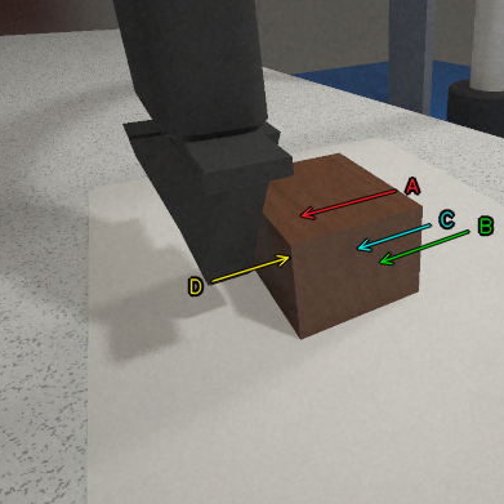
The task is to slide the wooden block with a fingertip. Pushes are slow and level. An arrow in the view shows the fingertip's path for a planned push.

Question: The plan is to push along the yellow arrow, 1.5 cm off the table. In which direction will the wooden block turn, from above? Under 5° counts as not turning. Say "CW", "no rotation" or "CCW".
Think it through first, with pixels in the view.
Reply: The push goes from (212, 281) to (288, 257).
In the view, it goes mostly right.
The center of mass is at (323, 232). Projected to the push's height, it's at (323, 245).
The push's line passes through the center of mass.
Pushing right, through the center of mass, slides it with almost no turn.
Answer: no rotation
